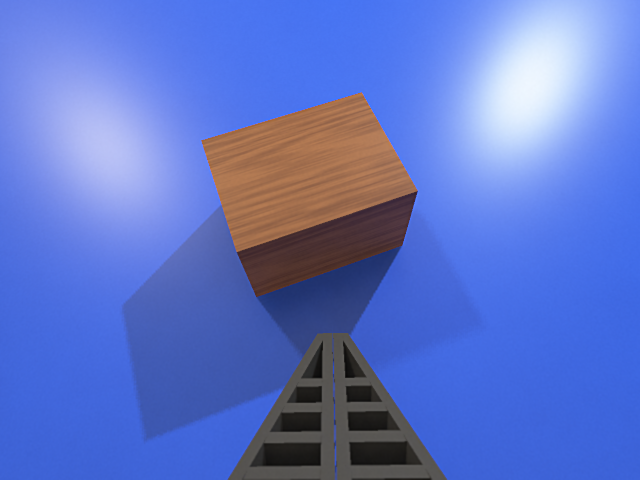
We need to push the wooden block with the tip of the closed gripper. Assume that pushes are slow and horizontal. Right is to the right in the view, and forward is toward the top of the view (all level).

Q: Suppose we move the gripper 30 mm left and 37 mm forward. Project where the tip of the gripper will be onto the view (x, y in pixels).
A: (227, 225)

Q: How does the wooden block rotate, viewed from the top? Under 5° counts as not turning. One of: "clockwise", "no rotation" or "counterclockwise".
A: clockwise

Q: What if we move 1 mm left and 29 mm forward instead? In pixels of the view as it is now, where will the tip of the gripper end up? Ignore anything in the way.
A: (326, 247)
